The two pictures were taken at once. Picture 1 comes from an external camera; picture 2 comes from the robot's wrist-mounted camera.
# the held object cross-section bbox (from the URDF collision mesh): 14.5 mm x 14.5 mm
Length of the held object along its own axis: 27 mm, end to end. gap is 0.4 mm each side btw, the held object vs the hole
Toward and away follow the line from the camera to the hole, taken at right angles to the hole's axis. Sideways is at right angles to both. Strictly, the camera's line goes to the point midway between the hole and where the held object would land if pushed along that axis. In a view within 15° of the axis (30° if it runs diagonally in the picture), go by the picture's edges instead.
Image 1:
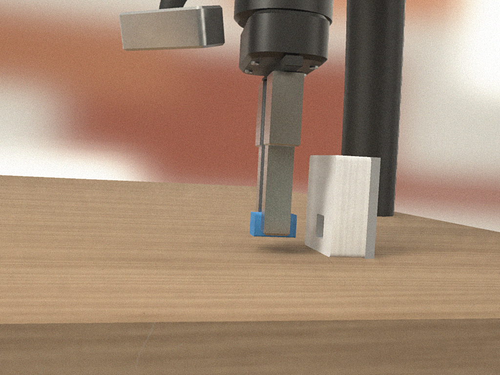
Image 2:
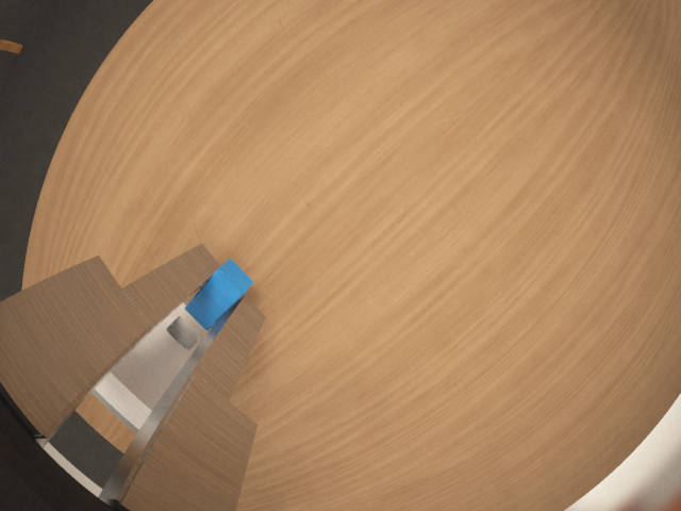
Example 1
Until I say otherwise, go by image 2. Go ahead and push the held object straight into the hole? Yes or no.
Yes. It's lined up and straight, so push it straight in.
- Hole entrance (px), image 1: (319,226)
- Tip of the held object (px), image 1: (293,225)
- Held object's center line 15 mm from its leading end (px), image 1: (270,224)
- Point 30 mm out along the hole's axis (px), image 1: (275,224)
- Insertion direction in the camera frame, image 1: [0.98, 0.05, 0.20]
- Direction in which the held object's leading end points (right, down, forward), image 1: [0.98, 0.05, 0.20]
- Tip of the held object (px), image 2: (202,312)
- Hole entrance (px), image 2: (183,332)
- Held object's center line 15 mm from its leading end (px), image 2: (220,293)
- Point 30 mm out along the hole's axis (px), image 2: (216,297)
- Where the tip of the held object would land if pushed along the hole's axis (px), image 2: (183,332)
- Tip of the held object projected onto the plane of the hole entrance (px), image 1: (319,226)
